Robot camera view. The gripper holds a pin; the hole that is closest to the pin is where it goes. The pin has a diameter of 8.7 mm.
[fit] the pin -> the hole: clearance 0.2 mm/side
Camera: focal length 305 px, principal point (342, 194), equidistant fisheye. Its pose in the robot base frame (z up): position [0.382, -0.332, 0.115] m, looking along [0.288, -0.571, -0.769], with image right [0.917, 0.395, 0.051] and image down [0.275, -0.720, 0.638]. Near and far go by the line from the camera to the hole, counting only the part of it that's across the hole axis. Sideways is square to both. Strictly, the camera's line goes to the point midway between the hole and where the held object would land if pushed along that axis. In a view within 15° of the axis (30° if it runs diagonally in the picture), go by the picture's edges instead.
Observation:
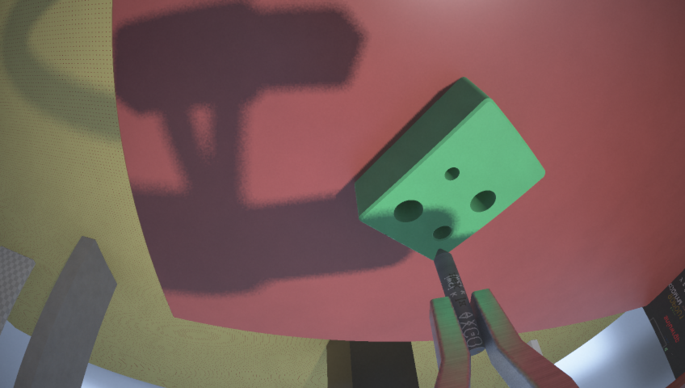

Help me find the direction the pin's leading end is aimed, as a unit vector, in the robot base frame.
[-0.02, -0.01, -1.00]
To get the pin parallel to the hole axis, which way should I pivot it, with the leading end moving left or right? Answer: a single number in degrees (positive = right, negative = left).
+1
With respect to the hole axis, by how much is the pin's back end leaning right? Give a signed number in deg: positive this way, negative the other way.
+1
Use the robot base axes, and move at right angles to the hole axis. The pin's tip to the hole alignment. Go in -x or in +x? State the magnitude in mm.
+x, 0.9 mm
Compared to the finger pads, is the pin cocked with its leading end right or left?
left
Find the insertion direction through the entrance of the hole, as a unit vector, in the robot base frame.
[0.00, 0.00, -1.00]
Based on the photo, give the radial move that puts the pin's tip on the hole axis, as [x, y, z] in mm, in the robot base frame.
[0.9, 4.4, 0.0]
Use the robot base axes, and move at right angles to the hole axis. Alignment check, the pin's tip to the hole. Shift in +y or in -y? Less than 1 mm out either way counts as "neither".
+y
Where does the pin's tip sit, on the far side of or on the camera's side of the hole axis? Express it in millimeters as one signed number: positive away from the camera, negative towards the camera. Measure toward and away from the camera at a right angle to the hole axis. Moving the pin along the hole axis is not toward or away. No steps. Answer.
+2.2
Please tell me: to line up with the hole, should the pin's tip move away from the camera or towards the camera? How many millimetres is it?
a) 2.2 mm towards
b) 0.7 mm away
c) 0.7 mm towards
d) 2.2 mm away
a
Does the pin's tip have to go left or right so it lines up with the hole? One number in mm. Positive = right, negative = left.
+3.9
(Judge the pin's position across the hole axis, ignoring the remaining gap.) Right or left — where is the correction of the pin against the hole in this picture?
Right
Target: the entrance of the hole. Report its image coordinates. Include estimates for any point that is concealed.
(442, 233)
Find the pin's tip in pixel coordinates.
(439, 249)
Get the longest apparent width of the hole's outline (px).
19 px
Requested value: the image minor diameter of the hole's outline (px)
12 px
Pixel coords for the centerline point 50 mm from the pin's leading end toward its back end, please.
(473, 349)
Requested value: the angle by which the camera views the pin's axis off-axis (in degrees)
55°
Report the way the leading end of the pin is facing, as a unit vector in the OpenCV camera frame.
[-0.07, -0.64, 0.77]
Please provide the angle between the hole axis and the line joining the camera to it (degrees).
51°
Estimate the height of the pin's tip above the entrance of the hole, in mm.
6.6 mm
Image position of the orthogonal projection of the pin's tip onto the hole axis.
(446, 244)
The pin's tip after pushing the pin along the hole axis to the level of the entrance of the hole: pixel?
(436, 239)
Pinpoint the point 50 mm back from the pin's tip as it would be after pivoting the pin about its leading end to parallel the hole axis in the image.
(470, 350)
